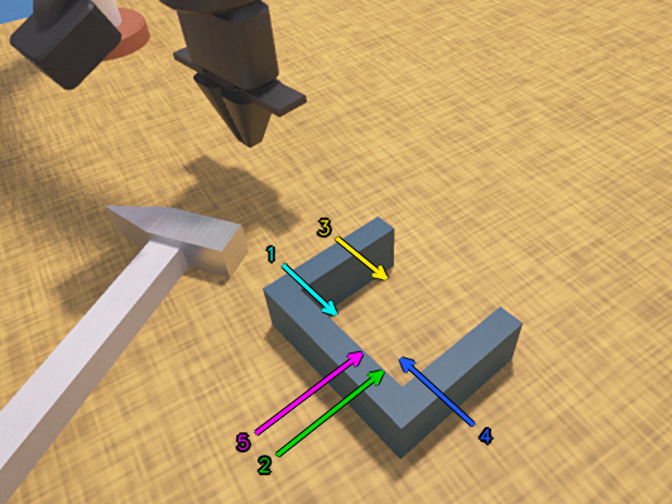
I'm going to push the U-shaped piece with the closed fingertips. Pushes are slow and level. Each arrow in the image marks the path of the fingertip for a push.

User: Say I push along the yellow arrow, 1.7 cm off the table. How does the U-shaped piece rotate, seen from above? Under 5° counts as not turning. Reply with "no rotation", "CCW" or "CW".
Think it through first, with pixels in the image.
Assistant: The push goes from (337, 238) to (385, 277).
In the image, it goes mostly right.
The center of mass is at (372, 335).
The push's line passes above the center of mass.
Pushing right, above the center of mass, turns it clockwise.
Answer: CW
